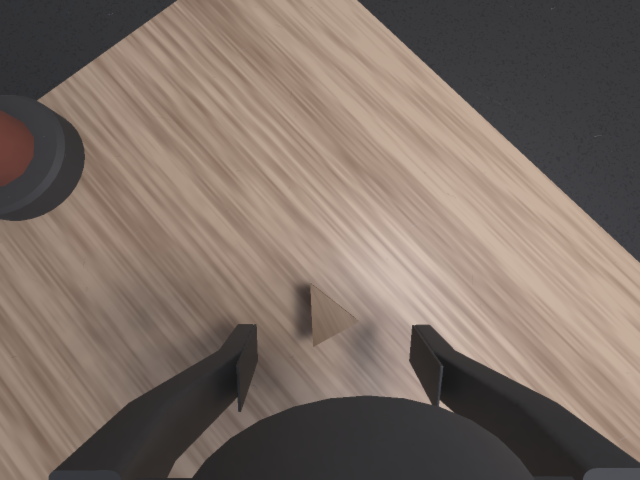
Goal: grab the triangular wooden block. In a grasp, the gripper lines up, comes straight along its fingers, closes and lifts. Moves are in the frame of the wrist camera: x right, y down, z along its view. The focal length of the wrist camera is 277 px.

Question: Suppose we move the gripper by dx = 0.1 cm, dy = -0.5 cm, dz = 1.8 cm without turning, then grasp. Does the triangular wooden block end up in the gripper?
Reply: No.
